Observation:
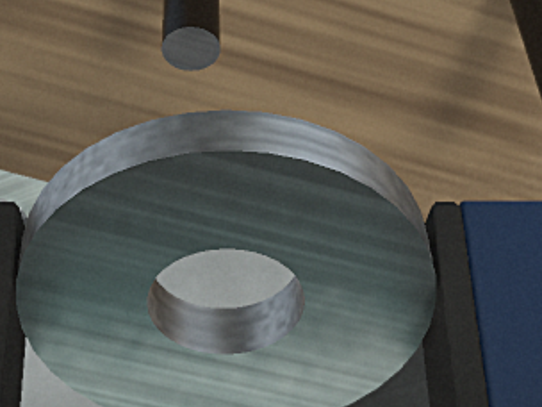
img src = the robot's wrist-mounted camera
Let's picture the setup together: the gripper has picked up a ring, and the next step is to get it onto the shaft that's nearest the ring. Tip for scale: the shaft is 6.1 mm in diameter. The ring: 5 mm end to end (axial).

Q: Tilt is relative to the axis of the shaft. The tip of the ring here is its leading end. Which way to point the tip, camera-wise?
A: Toward the camera.

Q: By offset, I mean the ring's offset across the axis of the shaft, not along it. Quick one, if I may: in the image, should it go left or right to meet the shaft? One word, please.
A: left

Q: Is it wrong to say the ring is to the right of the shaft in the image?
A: No

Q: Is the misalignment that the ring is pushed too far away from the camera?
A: Yes

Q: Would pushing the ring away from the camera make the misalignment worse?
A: Yes

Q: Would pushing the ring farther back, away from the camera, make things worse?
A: Yes
